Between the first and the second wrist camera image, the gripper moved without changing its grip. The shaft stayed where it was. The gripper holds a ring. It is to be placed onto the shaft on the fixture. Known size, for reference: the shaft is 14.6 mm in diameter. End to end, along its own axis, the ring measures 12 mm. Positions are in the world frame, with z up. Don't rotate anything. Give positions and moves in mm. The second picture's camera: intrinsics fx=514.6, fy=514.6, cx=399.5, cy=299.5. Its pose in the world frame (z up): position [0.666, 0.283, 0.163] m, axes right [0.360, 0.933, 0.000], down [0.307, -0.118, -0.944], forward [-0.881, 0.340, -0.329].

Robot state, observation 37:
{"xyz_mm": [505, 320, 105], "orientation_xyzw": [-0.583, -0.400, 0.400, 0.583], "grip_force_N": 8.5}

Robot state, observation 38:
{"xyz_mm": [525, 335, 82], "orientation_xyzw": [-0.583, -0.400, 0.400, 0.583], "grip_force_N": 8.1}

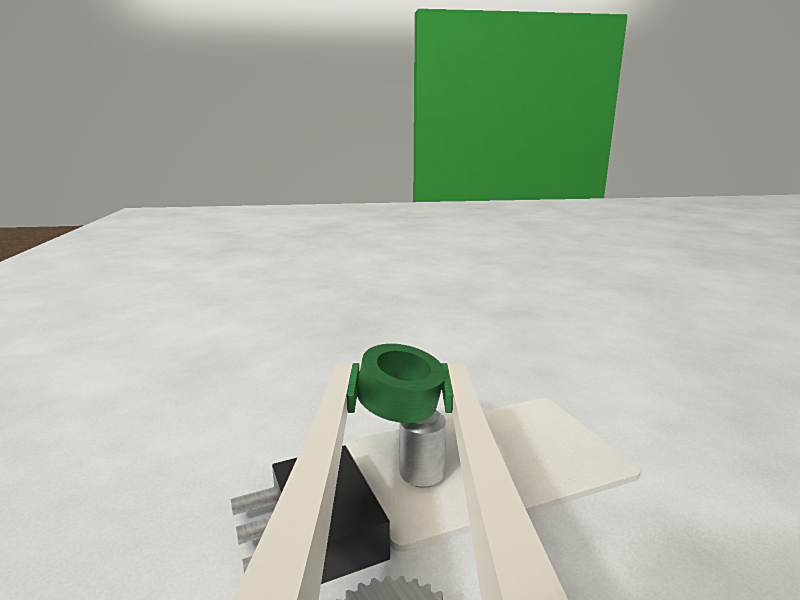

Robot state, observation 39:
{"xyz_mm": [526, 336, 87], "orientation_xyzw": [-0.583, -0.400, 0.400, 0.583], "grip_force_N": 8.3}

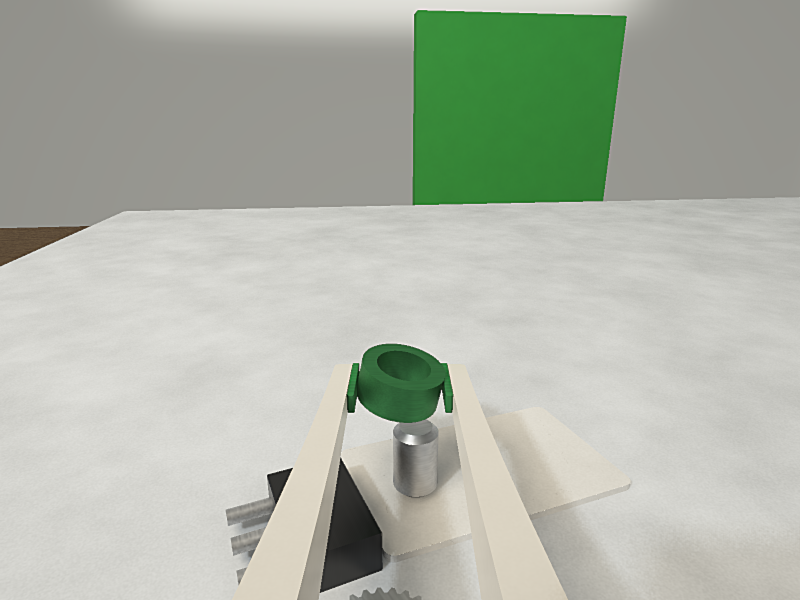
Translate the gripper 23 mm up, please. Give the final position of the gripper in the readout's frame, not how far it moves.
[526, 336, 110]

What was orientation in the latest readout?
[-0.583, -0.400, 0.400, 0.583]

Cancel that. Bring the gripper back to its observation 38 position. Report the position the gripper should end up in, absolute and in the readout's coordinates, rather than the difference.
[525, 335, 82]
